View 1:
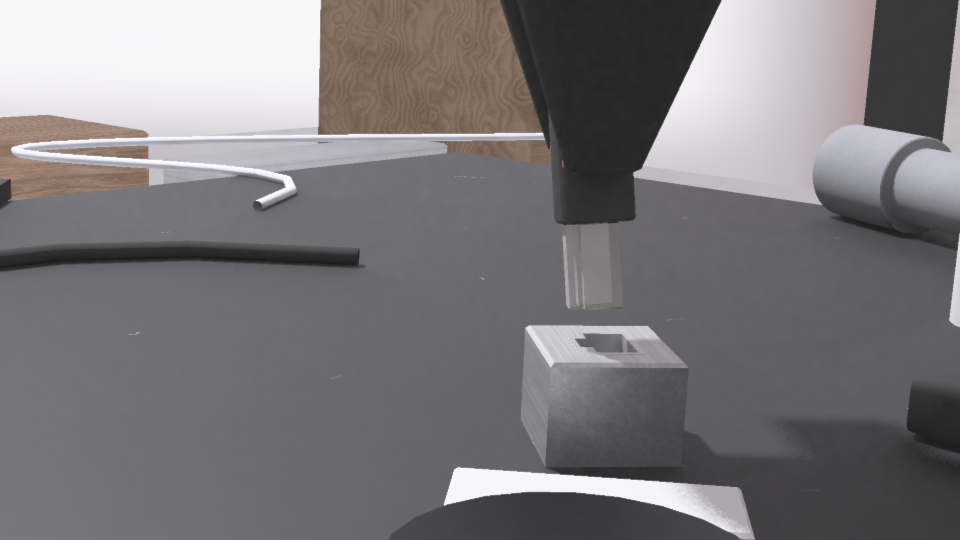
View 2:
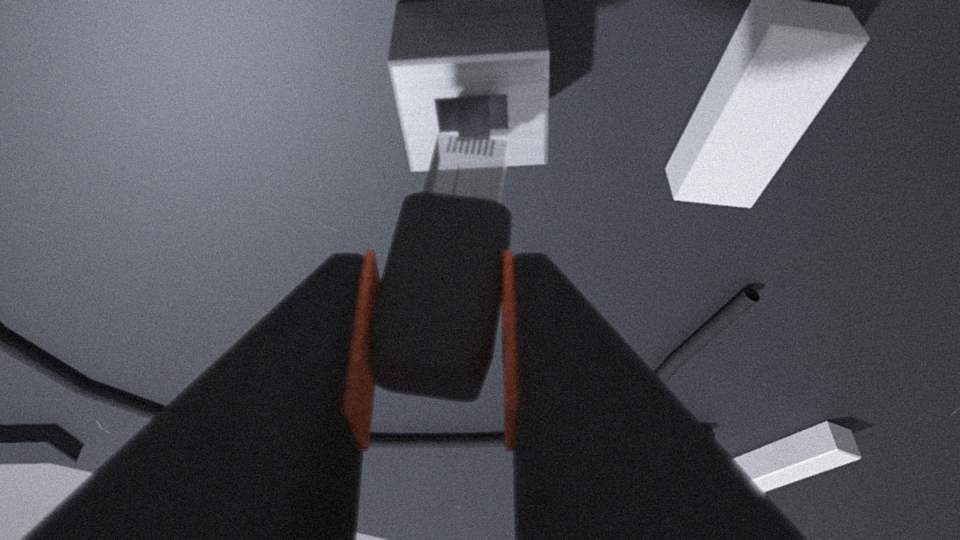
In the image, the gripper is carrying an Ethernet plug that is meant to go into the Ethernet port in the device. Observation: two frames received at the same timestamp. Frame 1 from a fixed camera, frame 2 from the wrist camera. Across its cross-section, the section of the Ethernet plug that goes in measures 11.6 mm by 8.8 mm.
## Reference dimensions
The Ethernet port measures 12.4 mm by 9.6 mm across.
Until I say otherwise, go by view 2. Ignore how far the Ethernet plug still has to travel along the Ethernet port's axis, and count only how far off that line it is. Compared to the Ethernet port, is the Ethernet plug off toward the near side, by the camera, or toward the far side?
Toward the far side, 2.3 mm.
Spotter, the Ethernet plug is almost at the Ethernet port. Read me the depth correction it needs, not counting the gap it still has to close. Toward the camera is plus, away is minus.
+2.3 mm
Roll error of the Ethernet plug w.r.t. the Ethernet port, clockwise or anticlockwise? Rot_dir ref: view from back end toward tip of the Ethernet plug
clockwise
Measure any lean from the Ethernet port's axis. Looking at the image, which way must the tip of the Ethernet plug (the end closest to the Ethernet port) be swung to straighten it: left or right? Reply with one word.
left
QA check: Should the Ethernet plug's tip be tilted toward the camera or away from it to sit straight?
The tip should be tilted 5° away from the camera.
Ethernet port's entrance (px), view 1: (609, 343)
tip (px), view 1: (599, 306)
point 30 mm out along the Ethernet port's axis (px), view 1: (620, 175)
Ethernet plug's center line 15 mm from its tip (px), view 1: (594, 221)
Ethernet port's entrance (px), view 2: (472, 113)
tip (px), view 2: (473, 150)
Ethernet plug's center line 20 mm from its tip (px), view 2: (452, 246)
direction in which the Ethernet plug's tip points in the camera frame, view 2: [0.15, -0.83, 0.53]
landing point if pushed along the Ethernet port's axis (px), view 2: (473, 124)
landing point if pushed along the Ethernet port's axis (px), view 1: (596, 343)
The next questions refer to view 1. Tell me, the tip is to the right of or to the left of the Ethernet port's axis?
left
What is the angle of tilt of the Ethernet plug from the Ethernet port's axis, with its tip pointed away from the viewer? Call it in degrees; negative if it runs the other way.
-8
